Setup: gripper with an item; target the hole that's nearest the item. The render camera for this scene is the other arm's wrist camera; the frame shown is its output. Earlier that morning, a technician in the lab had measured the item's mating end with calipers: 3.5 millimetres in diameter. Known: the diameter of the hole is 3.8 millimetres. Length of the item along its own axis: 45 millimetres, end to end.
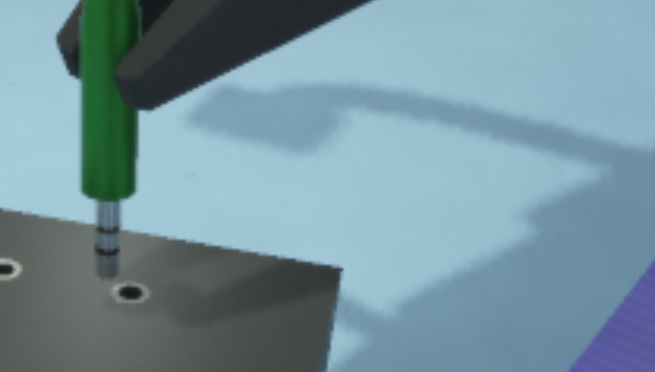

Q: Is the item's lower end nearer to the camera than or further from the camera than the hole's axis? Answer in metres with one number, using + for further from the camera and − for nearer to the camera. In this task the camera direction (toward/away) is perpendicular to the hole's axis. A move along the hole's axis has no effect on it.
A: -0.0036

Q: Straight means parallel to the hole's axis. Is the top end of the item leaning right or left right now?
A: Left

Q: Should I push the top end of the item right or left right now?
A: Right
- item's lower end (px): (107,275)
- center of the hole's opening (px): (130,293)
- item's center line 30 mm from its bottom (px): (110,80)
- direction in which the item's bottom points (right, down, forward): [0.01, 0.84, 0.54]
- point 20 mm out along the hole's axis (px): (137,172)
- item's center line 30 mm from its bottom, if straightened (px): (116,82)
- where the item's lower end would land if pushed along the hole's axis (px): (105,305)
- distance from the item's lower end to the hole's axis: 0.0050 m
